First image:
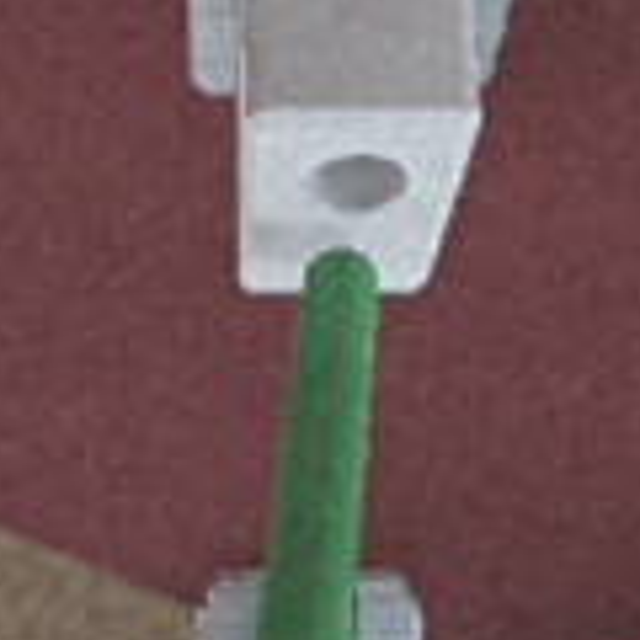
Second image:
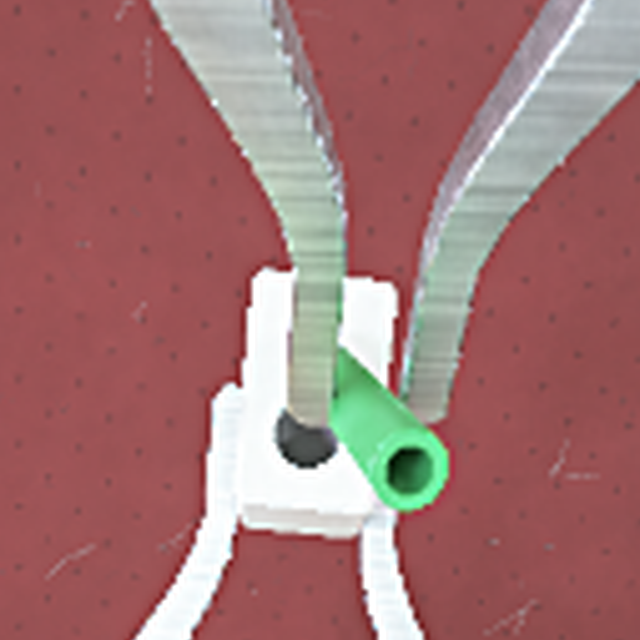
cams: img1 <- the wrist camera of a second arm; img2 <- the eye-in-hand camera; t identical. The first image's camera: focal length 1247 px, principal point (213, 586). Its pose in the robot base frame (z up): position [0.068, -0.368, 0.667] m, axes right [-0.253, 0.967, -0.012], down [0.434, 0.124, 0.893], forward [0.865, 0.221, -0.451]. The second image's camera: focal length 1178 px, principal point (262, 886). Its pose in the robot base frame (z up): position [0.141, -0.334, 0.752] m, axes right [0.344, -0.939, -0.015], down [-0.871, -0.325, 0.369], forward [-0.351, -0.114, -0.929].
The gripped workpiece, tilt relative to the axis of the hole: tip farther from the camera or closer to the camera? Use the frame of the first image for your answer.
farther
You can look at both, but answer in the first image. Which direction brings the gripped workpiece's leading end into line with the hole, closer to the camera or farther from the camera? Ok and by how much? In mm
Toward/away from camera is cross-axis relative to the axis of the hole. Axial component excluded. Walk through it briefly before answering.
The first image: tip at (341, 278), hole at (356, 187)
The second image: tip at (320, 362), hole at (307, 433)
Let g be the gap along the axis, d the offset away from the first image's camera, and s the offset to the right in the first image
s ≈ -1.5 mm
In the first image it looks 7.6 mm out along the axis: 0.85 g + 0.53 d = 7.6
In the second image it looks 8.4 mm out along the axis: 0.21 g + 0.96 d - 0.17 s = 8.4
Solving: g = 4.2 mm, d = 7.6 mm
Answer: 7.6 mm closer
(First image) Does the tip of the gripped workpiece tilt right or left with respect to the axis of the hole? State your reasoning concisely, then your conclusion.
Tip at (341, 278)
30 mm back along its center line: (313, 538)
If it were straight, that would be at (350, 606)
The difference has a component of 32.0 px left
At about 12.75 px/mm, that's 32.0 / 12.75 = 2.5 mm
Its rear end leans asin(2.5 / 30) = 5° that way, so its tip points right
Answer: right
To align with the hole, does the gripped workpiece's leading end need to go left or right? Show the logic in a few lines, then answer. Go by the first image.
Tip at (341, 278), hole at (356, 187)
Gap along the axis ≈ 4.3 mm
Pushed straight in, it lands at (339, 234)
Its miss has a component of 17.5 px left
Scale that way ≈ 11.61 px/mm
Offset = 17.5 / 11.61 = 1.5 mm
Answer: right
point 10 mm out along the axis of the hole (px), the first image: (359, 295)
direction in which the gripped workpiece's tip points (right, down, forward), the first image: [0.13, -0.79, 0.59]
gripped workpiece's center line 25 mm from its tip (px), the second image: (350, 399)
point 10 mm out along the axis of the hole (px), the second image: (310, 415)
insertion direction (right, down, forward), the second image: [0.01, -0.16, 0.99]
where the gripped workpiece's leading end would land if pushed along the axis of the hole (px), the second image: (318, 371)
